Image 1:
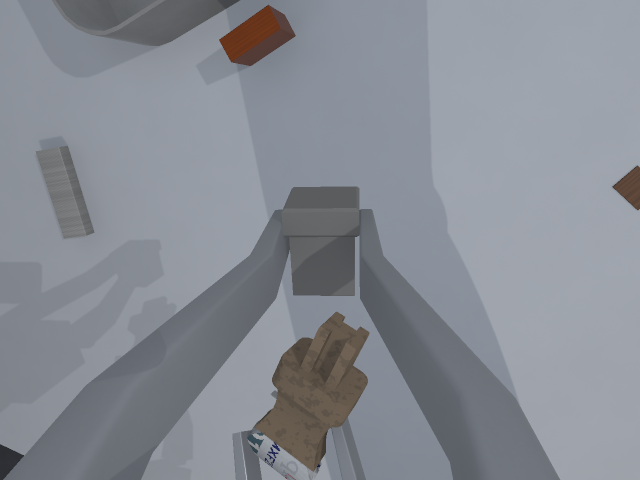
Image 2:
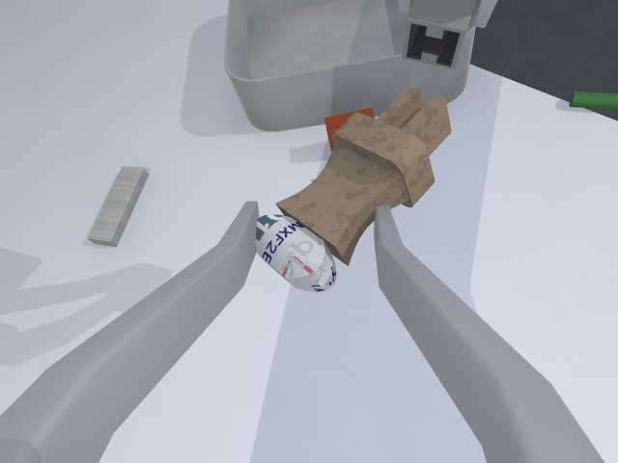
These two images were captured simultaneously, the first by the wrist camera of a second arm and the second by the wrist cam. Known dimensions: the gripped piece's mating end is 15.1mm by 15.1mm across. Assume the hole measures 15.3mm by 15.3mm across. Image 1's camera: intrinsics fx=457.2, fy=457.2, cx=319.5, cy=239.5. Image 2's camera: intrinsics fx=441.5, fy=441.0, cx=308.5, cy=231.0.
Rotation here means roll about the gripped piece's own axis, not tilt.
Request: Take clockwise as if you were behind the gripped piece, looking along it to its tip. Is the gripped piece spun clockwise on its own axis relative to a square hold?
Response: no
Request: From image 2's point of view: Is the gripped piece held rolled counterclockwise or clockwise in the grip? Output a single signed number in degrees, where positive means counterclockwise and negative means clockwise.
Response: 24
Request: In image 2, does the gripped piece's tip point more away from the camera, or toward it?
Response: away
